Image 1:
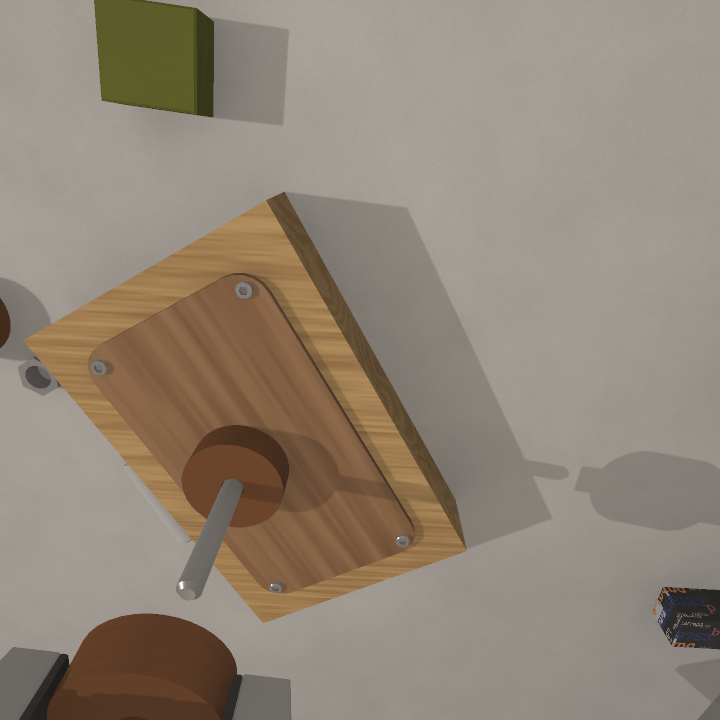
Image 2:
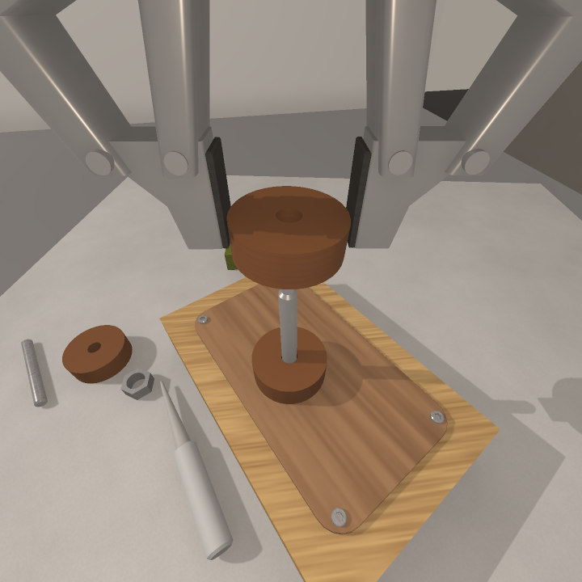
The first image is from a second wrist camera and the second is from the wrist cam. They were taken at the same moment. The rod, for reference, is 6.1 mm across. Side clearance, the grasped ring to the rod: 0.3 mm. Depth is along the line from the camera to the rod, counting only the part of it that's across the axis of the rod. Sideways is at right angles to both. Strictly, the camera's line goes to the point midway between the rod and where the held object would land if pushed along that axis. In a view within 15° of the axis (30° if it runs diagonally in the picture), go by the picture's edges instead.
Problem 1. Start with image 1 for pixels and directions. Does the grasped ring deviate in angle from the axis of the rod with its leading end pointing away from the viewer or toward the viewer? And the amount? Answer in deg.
0 deg
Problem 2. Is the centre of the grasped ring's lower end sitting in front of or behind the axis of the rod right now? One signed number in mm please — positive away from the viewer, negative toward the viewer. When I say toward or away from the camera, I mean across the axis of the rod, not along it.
+0.3
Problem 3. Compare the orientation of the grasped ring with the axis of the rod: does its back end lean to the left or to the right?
right
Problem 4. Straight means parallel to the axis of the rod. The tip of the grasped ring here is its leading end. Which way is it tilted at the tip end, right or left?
left
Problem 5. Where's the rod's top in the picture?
(187, 594)
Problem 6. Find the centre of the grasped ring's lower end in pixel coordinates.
(159, 665)
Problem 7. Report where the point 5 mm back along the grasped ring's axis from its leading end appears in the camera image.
(149, 691)
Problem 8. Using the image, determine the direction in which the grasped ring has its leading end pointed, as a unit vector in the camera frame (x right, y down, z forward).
[0.00, -0.42, 0.91]
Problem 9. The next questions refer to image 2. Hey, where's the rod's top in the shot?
(287, 290)
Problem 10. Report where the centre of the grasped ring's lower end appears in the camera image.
(288, 250)
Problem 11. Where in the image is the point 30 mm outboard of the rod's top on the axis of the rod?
(285, 204)
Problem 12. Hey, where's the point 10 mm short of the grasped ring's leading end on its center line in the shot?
(289, 219)
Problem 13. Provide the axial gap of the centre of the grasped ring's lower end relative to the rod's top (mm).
16.2
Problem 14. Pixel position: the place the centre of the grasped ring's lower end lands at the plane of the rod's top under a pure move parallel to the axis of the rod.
(289, 291)
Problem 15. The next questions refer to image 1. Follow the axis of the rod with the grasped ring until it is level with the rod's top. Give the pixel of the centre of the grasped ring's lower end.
(188, 595)
